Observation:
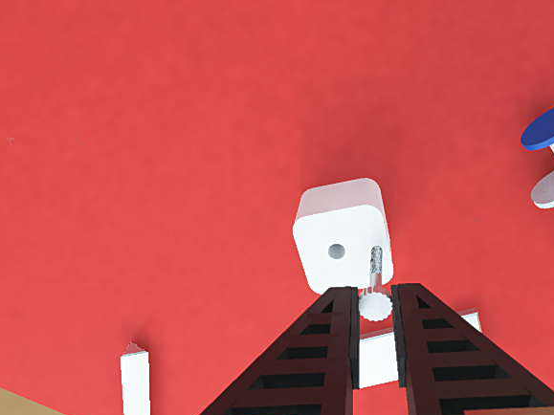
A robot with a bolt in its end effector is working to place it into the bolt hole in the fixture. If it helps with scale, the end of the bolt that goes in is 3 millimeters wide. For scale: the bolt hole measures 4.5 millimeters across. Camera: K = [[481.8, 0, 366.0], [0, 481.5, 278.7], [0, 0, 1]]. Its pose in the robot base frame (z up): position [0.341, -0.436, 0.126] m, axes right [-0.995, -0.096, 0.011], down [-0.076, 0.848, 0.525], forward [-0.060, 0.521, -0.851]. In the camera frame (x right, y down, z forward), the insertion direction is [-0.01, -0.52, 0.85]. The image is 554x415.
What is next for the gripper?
Swing the bolt's back end 2.5° right, pivoting on its tip. Shift the bolt 10.1 mm left. Then guide it straight in.
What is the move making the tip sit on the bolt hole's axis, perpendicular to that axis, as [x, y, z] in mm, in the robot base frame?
[10.0, 1.3, 0.0]
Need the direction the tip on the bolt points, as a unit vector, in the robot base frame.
[-0.05, 0.01, -1.00]
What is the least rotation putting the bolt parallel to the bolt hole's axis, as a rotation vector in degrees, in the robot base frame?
[-1, -3, 0]
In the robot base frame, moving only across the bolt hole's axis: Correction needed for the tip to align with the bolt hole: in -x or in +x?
+x
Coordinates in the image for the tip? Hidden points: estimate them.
(376, 250)
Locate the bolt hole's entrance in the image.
(336, 251)
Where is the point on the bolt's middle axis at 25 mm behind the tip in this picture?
(375, 306)
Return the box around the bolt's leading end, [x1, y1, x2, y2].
[370, 245, 382, 256]
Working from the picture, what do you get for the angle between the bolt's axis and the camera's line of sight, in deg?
27.2°
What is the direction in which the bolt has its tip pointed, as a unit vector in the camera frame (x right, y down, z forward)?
[0.03, -0.51, 0.86]
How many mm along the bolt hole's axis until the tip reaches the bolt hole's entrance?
0.2 mm
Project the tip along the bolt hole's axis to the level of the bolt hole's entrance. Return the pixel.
(376, 250)
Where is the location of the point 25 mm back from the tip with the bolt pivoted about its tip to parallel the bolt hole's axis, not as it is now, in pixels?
(380, 307)
